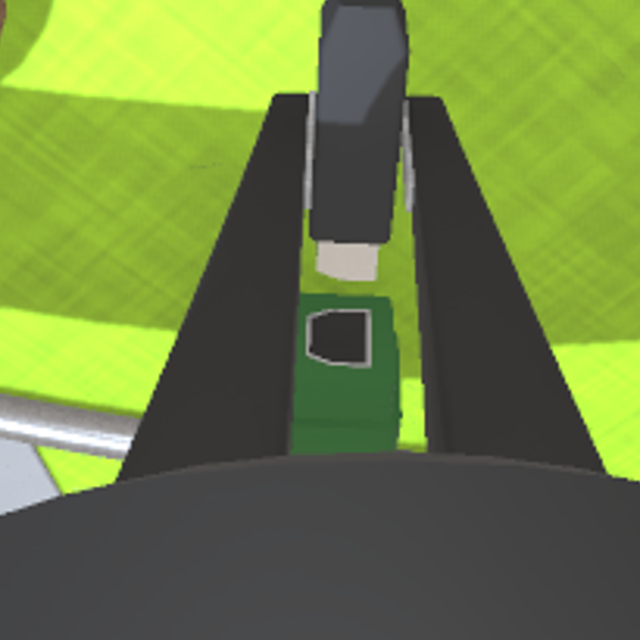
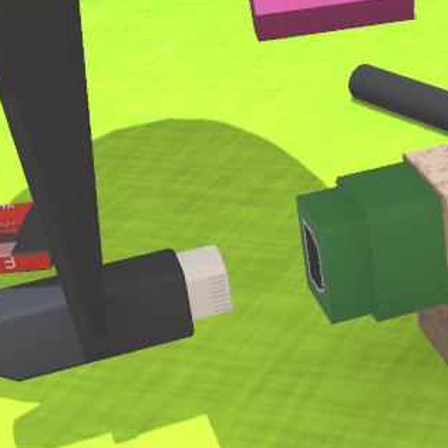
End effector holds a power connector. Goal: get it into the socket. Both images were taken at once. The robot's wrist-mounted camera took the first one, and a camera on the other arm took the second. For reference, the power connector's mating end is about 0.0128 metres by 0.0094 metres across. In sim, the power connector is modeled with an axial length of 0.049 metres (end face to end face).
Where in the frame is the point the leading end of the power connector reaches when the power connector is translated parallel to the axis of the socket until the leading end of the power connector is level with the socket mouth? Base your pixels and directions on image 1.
(338, 337)
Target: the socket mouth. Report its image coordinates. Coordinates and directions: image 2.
(313, 259)
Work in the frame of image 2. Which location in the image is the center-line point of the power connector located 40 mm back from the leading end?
(26, 330)
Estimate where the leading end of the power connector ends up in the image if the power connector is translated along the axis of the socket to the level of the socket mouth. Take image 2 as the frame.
(313, 258)
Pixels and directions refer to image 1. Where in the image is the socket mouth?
(338, 336)
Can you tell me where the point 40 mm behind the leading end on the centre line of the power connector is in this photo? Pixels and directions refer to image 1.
(362, 48)
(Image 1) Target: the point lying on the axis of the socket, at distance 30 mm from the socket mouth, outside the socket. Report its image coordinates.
(349, 203)
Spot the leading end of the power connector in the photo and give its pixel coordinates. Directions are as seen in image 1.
(345, 256)
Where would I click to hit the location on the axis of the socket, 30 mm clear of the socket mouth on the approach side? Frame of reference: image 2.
(173, 294)
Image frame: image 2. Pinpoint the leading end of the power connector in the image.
(225, 280)
